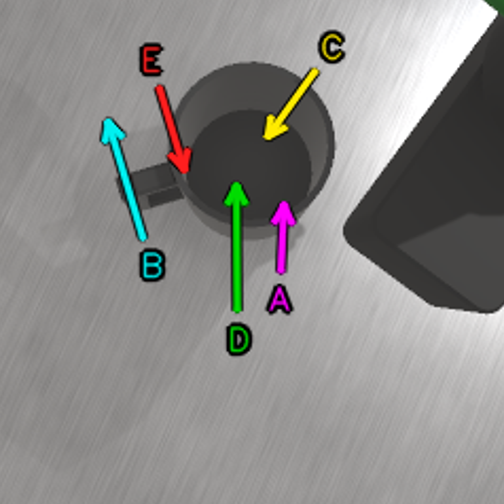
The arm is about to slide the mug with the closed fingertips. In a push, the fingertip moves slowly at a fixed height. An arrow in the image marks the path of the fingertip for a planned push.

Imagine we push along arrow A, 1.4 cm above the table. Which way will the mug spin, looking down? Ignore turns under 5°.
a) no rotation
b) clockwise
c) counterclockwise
c
